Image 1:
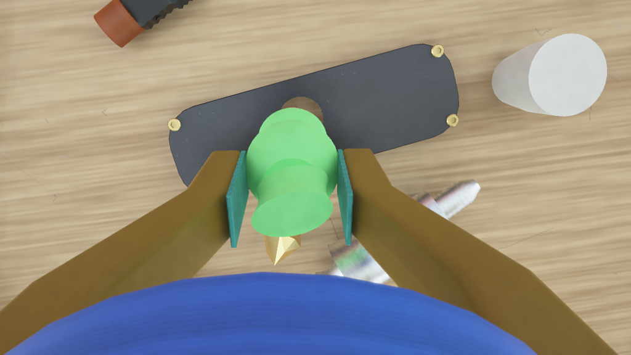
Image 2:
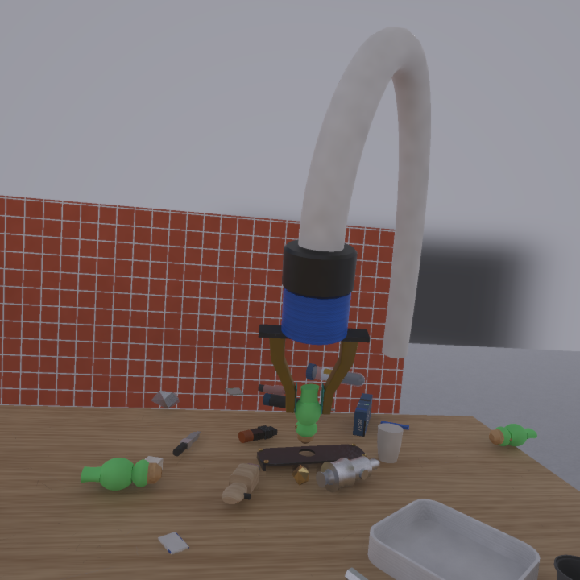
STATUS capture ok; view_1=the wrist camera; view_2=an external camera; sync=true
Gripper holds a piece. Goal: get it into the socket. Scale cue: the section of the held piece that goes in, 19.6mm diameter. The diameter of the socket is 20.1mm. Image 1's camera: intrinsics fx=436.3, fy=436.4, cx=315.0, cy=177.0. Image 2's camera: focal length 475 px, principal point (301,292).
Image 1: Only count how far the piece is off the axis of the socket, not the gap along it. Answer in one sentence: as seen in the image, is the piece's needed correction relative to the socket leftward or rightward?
Its needed correction is rightward.
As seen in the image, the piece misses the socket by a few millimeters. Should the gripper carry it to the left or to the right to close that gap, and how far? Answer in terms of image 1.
To the right, 4 mm
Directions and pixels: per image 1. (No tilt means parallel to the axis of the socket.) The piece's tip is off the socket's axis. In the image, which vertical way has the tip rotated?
Up
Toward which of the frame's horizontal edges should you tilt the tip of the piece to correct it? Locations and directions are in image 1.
Toward the bottom edge
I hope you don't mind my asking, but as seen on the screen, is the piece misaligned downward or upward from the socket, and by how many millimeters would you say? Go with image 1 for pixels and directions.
Downward, 2 mm
